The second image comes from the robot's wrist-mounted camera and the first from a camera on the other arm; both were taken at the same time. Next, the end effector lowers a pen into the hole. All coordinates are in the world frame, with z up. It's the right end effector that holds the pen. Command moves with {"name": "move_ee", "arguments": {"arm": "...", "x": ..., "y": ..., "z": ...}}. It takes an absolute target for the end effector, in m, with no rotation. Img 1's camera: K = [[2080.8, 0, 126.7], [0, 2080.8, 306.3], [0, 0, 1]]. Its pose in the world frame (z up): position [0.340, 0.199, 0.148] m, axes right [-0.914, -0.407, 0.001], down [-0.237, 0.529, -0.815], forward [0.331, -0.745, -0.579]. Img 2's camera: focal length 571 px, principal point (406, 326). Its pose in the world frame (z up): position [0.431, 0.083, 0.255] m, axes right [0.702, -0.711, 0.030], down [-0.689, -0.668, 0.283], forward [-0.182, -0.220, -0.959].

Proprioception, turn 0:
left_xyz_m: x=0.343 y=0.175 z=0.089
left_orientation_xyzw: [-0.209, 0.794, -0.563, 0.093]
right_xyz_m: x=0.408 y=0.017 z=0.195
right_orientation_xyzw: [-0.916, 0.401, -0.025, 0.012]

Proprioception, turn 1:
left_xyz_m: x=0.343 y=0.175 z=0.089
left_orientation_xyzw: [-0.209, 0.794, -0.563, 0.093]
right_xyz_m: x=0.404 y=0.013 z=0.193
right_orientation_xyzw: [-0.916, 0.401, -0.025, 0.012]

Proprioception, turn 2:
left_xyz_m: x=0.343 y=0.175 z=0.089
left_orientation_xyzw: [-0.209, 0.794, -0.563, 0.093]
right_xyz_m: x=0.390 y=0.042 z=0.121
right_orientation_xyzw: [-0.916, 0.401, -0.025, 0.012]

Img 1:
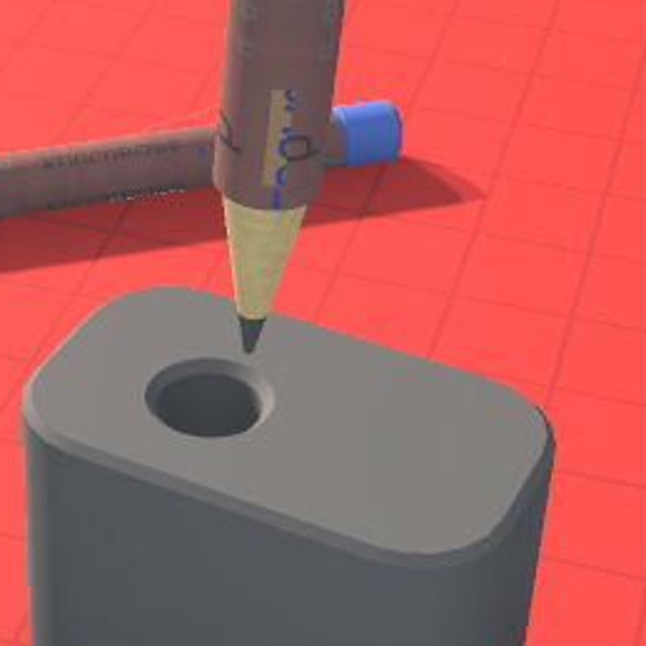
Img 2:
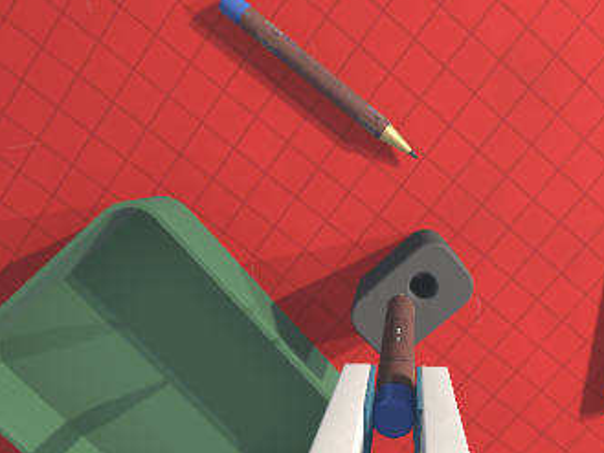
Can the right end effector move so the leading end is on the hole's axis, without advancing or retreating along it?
{"name": "move_ee", "arguments": {"arm": "right", "x": 0.397, "y": 0.035, "z": 0.121}}
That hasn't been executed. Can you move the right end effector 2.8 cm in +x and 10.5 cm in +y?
{"name": "move_ee", "arguments": {"arm": "right", "x": 0.418, "y": 0.147, "z": 0.121}}
